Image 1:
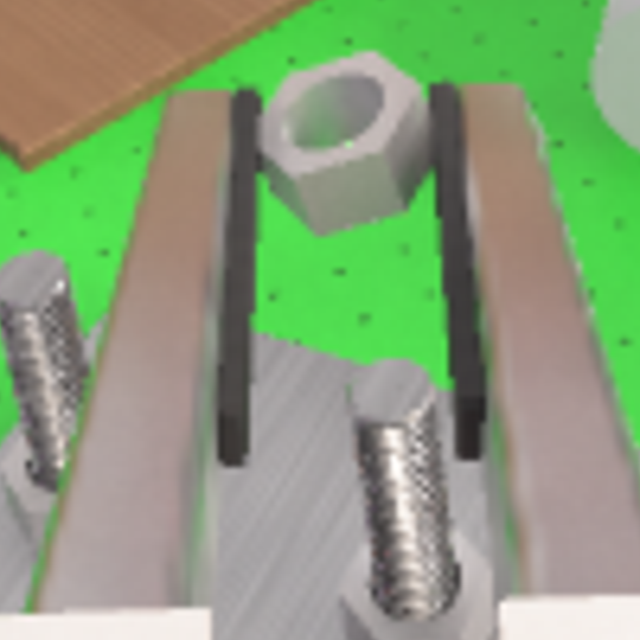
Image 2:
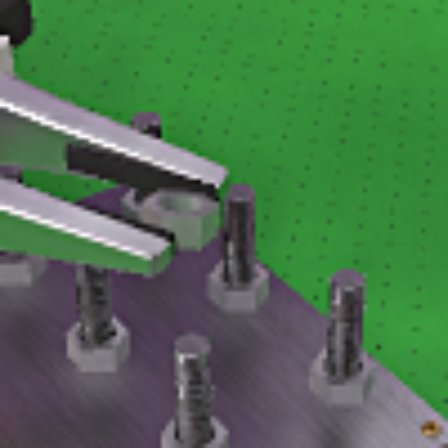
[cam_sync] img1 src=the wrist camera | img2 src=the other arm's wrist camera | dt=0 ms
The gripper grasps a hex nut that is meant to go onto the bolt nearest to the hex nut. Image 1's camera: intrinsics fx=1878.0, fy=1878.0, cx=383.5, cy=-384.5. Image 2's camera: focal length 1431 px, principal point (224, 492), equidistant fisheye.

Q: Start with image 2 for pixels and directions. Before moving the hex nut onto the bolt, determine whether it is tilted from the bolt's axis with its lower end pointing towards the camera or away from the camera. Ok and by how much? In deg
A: towards, 10.6°

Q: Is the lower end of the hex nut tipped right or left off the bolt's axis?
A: left

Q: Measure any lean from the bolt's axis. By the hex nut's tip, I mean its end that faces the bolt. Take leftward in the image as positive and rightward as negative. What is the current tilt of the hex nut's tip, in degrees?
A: 5.7°

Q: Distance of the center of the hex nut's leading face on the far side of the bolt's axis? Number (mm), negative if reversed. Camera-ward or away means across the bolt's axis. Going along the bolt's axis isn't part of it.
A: 1.3

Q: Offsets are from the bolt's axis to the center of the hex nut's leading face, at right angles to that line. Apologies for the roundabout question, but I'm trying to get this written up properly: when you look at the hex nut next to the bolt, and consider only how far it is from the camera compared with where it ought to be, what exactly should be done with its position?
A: Move it closer to the camera

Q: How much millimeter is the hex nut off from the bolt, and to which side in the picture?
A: 1.8 mm to the left
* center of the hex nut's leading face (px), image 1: (359, 173)
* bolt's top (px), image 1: (390, 388)
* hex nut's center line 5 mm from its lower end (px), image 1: (340, 127)
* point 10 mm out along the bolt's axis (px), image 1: (379, 303)
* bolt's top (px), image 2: (191, 345)
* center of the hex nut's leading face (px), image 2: (178, 235)
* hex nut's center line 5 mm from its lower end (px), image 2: (179, 211)
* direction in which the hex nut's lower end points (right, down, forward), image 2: [-0.08, 0.82, 0.56]
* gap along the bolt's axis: 26.2 mm
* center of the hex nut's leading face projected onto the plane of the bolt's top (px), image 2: (182, 341)
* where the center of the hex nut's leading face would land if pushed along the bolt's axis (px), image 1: (389, 408)
